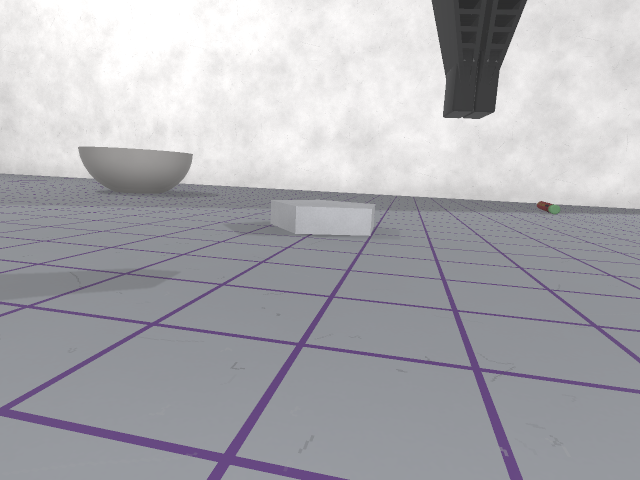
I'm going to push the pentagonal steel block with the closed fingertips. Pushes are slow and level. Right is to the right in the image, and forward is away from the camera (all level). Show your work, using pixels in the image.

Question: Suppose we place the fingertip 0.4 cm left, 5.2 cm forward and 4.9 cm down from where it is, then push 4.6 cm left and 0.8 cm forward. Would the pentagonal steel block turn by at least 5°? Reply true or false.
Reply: Center of mass: [326, 215]
Path: [414, 222] to [328, 217]
Looking along the push, its line passes 1.4 cm left of the center of mass.
Pushing on the left turns it clockwise.
Answer: true
